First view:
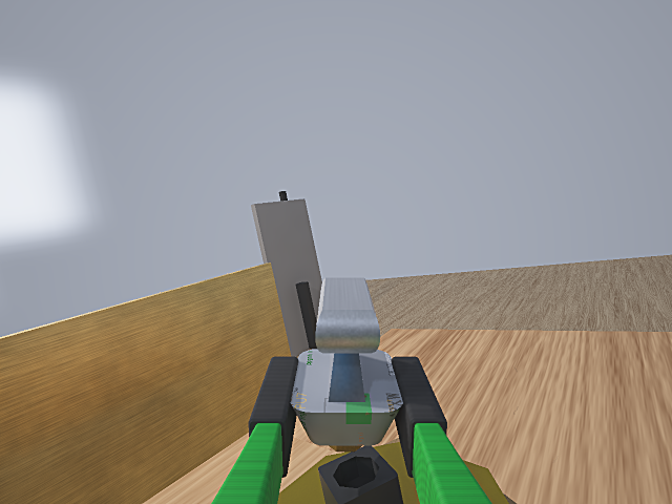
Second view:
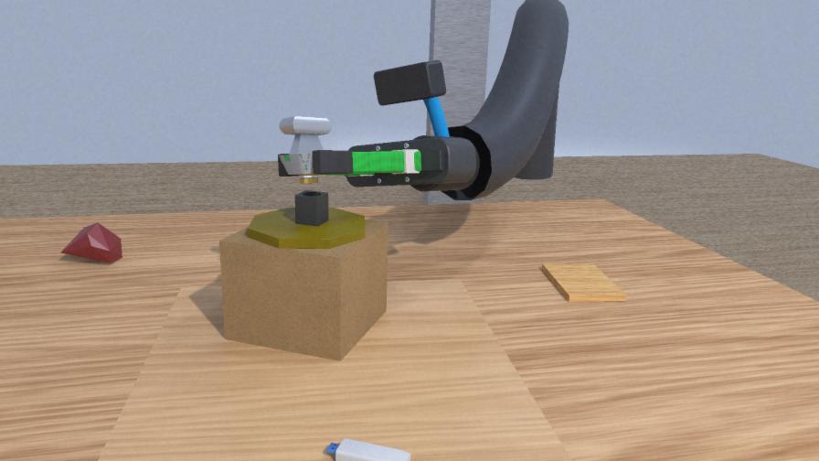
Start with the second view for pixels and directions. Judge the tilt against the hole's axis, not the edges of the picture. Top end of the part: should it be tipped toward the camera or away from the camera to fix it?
toward
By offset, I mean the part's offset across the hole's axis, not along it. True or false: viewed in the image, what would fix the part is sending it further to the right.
True
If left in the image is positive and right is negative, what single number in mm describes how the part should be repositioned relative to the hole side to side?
-2 mm
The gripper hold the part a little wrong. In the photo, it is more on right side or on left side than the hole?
Left side
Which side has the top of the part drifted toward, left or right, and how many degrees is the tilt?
Left, 2°
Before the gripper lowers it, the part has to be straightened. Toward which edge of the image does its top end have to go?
Right
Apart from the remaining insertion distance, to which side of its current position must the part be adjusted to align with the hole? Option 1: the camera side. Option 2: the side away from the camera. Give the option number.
2
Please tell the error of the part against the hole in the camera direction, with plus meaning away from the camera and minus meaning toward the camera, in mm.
-4 mm
